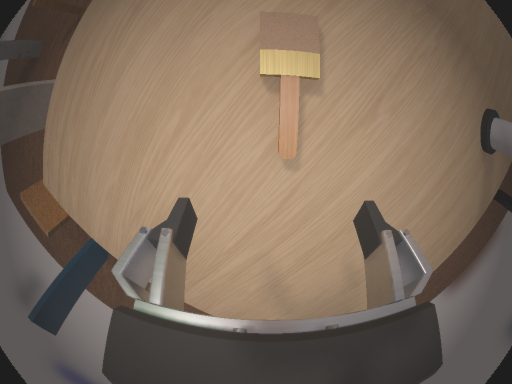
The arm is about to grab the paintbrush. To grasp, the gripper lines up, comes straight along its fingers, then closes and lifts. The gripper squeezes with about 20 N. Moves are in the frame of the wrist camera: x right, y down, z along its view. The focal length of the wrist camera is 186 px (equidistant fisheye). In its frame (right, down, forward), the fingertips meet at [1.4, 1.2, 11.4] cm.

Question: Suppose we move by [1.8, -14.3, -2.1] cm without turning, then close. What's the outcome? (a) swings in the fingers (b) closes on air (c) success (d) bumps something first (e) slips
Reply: b
